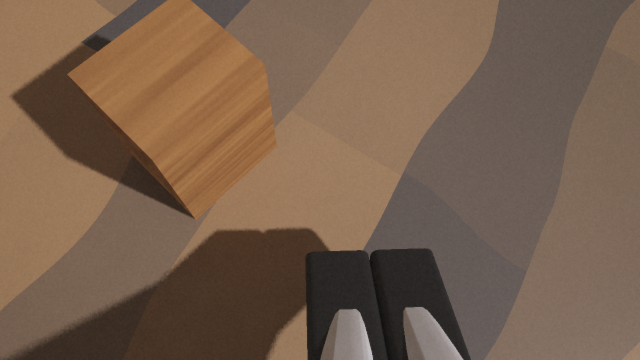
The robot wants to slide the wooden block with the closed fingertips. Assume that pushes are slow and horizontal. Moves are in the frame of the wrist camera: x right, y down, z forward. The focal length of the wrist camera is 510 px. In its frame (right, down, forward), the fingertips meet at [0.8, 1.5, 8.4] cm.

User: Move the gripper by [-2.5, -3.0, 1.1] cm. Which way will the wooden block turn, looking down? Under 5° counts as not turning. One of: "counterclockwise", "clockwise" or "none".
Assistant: counterclockwise

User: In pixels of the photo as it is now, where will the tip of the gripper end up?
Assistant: [226, 97]

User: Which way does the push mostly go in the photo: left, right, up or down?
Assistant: up

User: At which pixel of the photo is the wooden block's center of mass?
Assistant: [188, 116]

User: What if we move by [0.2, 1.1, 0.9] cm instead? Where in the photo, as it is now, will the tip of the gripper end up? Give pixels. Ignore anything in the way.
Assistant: [373, 322]

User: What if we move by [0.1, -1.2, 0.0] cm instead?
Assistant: [371, 199]

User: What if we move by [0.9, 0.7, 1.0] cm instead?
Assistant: [410, 301]
